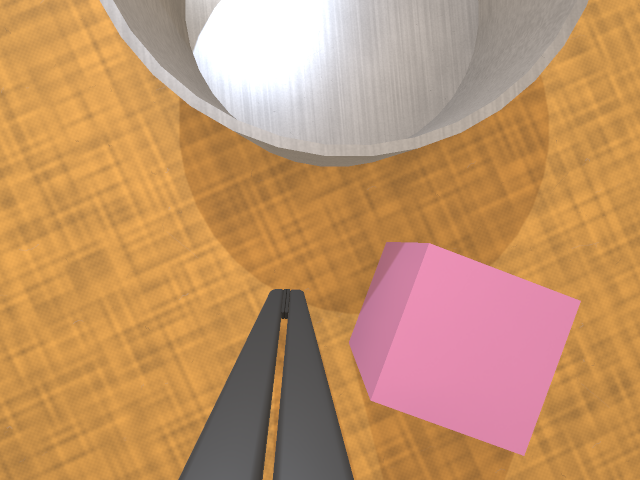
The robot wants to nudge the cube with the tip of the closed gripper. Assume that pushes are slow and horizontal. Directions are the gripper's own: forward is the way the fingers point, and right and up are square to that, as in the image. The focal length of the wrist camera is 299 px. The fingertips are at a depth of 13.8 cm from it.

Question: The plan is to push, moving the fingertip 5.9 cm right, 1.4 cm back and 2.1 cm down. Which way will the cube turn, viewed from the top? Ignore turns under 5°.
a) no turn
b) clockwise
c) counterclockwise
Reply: c
